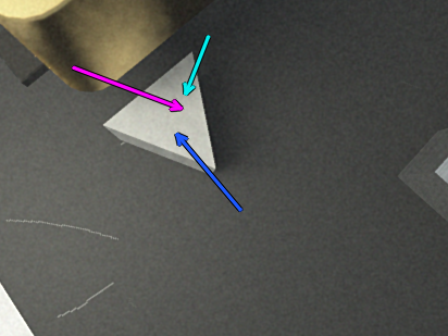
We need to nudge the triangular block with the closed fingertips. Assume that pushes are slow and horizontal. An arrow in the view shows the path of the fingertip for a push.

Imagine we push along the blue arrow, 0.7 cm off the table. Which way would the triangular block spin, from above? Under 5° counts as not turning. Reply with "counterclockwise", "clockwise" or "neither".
neither
